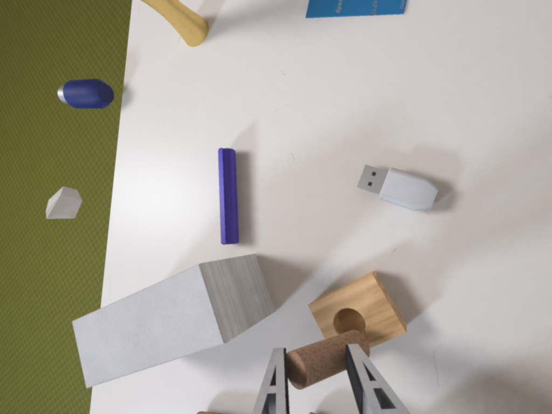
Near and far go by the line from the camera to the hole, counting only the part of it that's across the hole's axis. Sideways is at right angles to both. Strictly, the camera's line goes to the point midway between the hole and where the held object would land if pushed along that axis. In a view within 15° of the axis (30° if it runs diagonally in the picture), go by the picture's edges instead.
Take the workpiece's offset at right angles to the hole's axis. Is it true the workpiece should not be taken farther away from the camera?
Yes

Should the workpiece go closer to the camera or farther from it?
Closer

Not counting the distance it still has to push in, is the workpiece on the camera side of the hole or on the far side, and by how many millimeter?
On the far side, 4 mm.

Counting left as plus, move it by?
7 mm

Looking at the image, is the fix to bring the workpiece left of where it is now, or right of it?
The fix is to bring it left.

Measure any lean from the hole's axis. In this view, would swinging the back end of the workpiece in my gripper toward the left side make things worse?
Yes

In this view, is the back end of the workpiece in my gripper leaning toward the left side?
Yes

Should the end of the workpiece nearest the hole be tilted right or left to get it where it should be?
left

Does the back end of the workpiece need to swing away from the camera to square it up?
No

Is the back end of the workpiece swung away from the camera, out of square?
Yes
